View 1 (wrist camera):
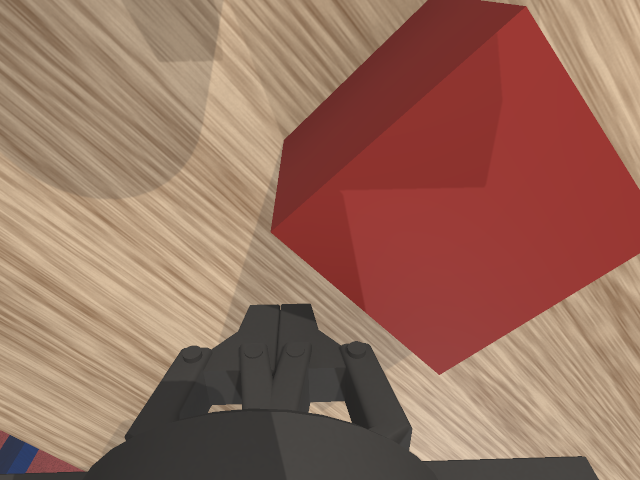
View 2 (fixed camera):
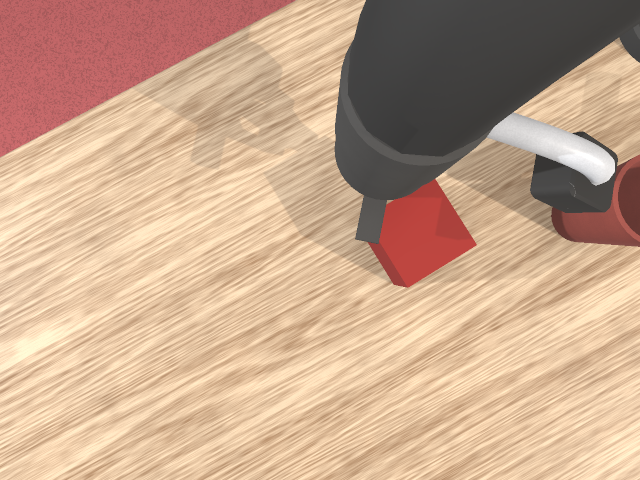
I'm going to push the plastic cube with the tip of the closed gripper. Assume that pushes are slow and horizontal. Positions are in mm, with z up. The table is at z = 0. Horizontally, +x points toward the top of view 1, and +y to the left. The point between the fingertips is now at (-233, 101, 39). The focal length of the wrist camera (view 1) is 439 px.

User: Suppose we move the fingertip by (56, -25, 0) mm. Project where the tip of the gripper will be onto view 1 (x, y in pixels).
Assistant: (379, 136)

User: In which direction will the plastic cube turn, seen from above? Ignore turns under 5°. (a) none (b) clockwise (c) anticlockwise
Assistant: b

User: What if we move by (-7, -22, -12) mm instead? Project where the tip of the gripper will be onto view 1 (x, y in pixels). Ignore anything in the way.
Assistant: (350, 310)

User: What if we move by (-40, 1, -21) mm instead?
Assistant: (285, 363)
